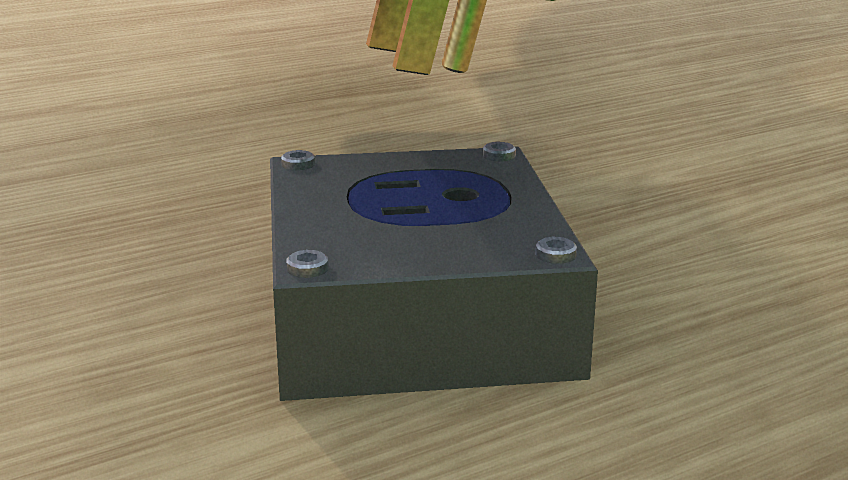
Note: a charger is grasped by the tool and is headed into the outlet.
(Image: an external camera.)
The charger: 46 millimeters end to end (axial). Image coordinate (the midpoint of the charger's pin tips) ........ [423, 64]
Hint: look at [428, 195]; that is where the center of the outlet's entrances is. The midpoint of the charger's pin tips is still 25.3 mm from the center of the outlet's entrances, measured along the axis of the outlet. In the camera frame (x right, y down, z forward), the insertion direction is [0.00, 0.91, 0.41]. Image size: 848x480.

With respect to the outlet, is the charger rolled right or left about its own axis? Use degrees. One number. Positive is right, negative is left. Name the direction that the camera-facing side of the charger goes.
15
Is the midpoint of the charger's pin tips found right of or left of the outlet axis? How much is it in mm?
1.0 mm left
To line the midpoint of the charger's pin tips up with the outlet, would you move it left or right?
right
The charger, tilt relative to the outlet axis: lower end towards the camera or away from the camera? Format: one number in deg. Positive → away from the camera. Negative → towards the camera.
-2
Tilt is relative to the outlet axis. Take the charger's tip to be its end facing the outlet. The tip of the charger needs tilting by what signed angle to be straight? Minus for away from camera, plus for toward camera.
-2°
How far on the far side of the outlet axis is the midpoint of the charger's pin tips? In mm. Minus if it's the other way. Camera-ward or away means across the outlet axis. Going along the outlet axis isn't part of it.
-2.8
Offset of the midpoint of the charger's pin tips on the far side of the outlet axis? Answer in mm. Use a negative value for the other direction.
-2.8
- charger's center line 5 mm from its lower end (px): [430, 36]
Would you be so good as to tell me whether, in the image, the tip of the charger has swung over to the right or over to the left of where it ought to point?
It has swung 14° over to the left.
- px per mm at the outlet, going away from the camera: 2.0
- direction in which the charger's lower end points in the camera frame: [-0.25, 0.90, 0.36]
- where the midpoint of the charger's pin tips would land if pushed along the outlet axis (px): [423, 201]
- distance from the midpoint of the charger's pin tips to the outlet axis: 3.0 mm
